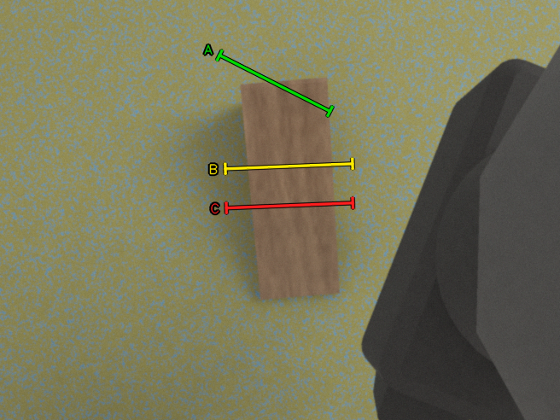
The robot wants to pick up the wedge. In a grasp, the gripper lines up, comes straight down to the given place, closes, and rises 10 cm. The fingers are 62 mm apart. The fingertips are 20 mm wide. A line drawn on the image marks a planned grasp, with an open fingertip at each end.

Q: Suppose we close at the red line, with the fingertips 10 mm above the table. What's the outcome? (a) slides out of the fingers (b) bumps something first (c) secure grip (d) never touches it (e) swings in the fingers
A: c
